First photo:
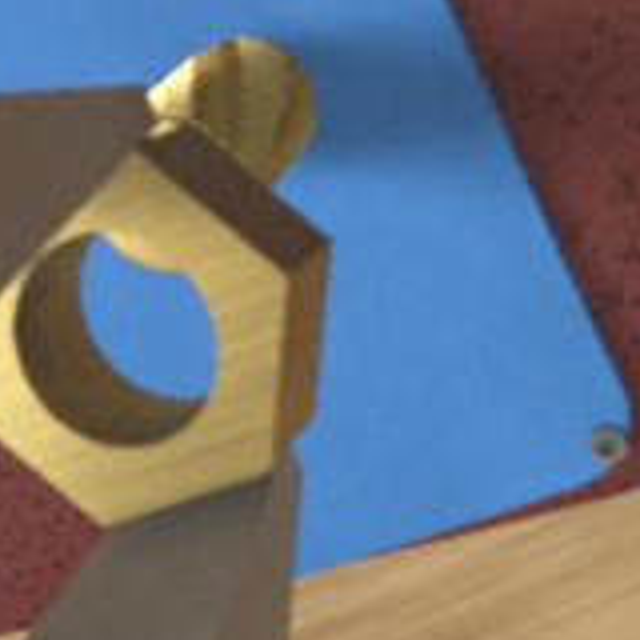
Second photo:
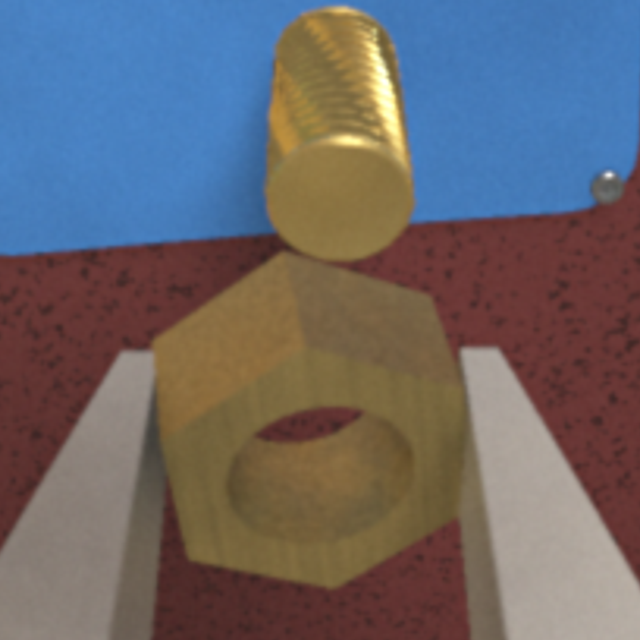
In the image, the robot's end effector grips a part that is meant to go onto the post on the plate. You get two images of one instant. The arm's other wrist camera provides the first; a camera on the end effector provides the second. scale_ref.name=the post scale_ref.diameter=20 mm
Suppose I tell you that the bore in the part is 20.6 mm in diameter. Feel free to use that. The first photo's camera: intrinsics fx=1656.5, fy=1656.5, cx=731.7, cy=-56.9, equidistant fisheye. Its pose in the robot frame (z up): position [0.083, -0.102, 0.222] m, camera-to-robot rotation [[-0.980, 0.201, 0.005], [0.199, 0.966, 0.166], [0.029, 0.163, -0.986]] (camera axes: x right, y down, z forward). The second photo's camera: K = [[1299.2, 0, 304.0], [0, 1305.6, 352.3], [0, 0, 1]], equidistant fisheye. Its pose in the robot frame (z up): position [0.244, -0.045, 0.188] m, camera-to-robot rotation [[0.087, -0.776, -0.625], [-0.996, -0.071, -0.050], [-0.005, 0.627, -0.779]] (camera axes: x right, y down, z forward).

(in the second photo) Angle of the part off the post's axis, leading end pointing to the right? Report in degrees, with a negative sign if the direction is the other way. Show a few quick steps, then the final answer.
Leading end at x=299, y=378
10 mm back along its center line: x=311, y=435
If it were straight, that would be at x=298, y=435
The difference has a component of 13.1 px to the right
At about 8.93 px/mm, that's 13.1 / 8.93 = 1.5 mm
Its back end leans asin(1.5 / 10) = 9° that way, so its leading end points to the left
Answer: -9

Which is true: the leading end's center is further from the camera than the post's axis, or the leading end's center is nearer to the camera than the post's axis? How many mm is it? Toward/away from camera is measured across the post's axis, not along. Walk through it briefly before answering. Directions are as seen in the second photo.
The second photo: leading end at x=299, y=378, post at x=340, y=203
The first photo: leading end at x=174, y=300, post at x=161, y=195
Let g be the gap along the axis, d the offset away from the second photo's camera, and s the offset to the right in the second photo
s ≈ -5.2 mm
In the second photo it looks 20.3 mm out along the axis: 0.53 g + 0.84 d + 0.02 s = 20.3
In the first photo it looks 6.8 mm out along the axis: 0.43 g - 0.81 d - 0.4 s = 6.8
Solving: g = 25.9 mm, d = 7.9 mm
Answer: 7.9 mm further

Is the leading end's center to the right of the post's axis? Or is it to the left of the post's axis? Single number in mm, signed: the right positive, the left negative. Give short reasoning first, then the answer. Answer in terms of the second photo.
Leading end at x=299, y=378, post at x=340, y=203
Gap along the axis ≈ 25.6 mm
Pushed straight on, it lands at x=301, y=254
Its miss has a component of 39.4 px to the left
Scale that way ≈ 7.6 px/mm
Offset = 39.4 / 7.6 = 5.2 mm
Answer: -5.2
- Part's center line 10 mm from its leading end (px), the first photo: x=139, y=323
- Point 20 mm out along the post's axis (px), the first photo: x=105, y=254
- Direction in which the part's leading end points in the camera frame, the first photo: [0.01, -0.02, 1.00]
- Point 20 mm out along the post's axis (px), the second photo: x=342, y=295
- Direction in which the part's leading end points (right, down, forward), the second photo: [-0.14, -0.62, 0.77]
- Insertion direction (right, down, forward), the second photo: [0.01, -0.63, 0.78]
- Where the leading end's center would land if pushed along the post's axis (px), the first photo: x=237, y=219
